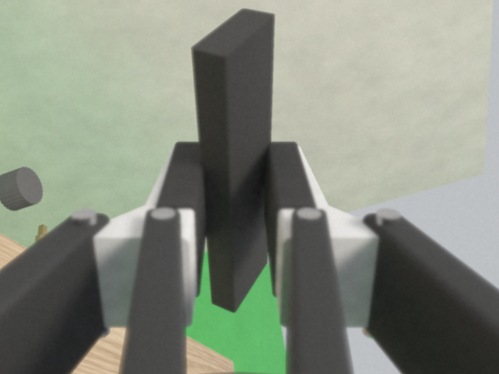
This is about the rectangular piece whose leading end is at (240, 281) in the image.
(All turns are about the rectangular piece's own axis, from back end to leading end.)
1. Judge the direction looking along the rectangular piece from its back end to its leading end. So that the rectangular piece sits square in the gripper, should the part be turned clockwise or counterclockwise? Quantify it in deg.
Counterclockwise, 28°
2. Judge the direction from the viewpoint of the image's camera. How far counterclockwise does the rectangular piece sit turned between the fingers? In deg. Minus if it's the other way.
-28
